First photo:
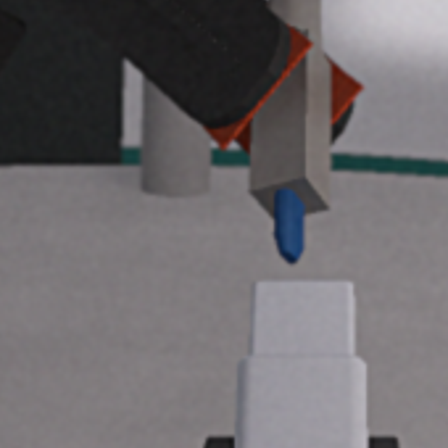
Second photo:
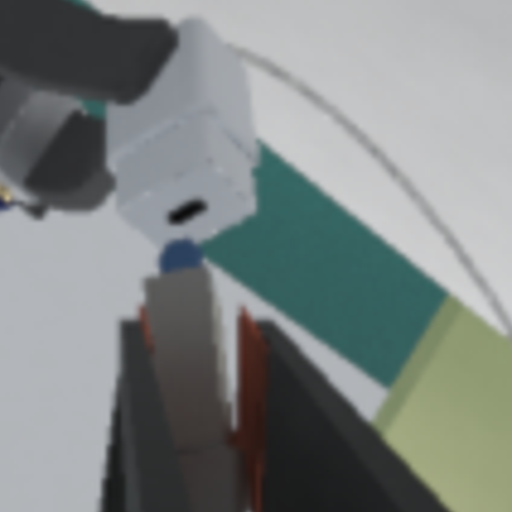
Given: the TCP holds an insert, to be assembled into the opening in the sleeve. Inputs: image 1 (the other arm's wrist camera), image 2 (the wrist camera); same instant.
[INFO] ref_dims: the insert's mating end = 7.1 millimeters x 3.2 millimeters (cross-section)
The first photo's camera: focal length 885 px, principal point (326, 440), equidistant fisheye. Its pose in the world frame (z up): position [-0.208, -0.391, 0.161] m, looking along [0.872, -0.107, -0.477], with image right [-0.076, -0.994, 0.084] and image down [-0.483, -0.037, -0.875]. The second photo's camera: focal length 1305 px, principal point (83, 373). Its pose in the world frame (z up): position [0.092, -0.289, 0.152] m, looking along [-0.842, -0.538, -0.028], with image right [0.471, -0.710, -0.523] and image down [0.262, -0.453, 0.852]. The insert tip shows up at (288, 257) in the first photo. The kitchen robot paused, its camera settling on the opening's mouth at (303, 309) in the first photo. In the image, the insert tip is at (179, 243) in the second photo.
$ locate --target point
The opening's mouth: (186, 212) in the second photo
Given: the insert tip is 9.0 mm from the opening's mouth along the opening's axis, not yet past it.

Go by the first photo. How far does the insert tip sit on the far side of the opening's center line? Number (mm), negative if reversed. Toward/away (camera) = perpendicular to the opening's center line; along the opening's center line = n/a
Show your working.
The first photo: tip at (288, 257), opening at (303, 309)
The second photo: tip at (179, 243), opening at (186, 212)
Let g be the gap along the axis, d the offset away from the first photo's camera, and s the offset to the right in the first photo
s ≈ -2.4 mm
In the first photo it looks 8.0 mm out along the axis: 0.89 g - 0.46 d = 8.0
In the second photo it looks -1.4 mm across the axis (right is positive): 0.82 d + 0.57 s = -1.4
Solving: g = 9.0 mm, d = 0.0 mm
Final answer: 0.0
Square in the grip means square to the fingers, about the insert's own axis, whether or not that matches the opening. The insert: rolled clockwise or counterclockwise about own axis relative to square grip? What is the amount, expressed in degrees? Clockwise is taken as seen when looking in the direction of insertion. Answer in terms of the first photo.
Counterclockwise, 16°
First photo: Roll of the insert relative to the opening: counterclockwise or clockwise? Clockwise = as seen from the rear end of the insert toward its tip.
Clockwise
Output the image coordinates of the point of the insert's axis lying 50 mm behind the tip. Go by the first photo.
(294, 29)
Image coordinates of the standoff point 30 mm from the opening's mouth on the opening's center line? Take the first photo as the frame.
(306, 151)
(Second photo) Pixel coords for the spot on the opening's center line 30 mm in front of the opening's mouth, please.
(197, 351)
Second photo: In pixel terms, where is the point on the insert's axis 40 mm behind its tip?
(193, 448)
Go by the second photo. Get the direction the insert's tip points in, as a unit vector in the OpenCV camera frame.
[0.00, -0.76, 0.64]
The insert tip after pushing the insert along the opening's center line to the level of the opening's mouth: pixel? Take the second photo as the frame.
(176, 203)
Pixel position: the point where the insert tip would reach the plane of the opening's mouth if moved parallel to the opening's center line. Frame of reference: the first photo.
(287, 309)
